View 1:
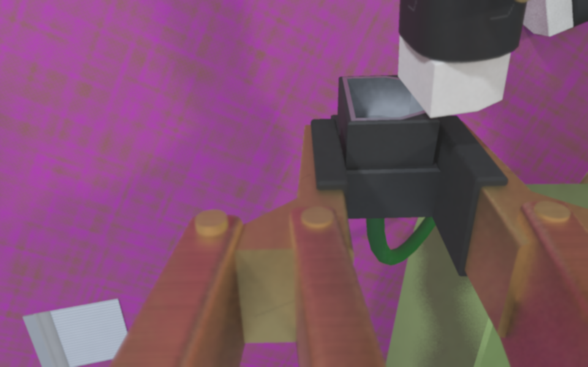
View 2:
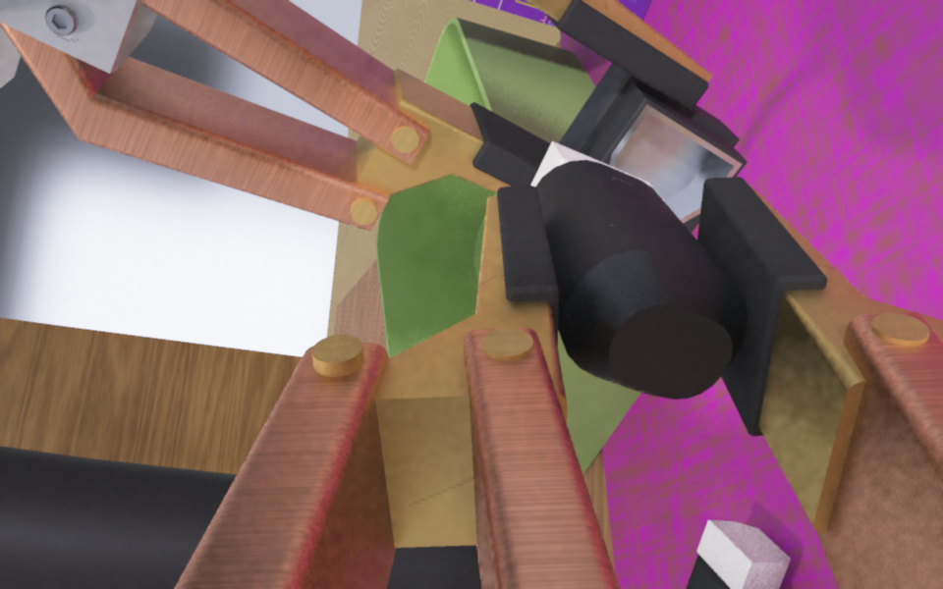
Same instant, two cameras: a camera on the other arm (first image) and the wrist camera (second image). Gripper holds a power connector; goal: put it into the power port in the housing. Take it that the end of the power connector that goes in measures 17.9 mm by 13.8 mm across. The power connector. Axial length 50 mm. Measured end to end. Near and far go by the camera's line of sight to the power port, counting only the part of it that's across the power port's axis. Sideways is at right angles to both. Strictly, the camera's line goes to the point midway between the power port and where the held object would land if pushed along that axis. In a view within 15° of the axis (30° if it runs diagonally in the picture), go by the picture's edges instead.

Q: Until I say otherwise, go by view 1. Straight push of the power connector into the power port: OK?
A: Not yet. Swing the power connector's back end 4° right, pivoting on its tip. Turn it 7° clockwise, as seen from its back end. Shift the power connector 12.2 mm left and 9.7 mm to the far side. Then guide it straight in.
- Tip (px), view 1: (449, 91)
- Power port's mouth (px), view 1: (385, 96)
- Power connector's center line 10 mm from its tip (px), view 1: (455, 37)
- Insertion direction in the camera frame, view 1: [0.03, 0.80, 0.60]
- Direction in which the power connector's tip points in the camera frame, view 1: [0.09, 0.81, 0.58]
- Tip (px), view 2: (581, 198)
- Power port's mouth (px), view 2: (665, 174)
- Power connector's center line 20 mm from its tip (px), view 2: (608, 246)
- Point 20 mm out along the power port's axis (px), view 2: (697, 221)
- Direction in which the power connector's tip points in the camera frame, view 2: [-0.07, -0.45, 0.89]
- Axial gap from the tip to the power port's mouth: 6.9 mm
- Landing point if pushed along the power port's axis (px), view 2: (575, 183)
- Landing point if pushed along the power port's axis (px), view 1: (443, 124)
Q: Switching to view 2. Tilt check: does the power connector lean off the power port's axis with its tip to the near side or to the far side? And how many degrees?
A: Far side, 1°
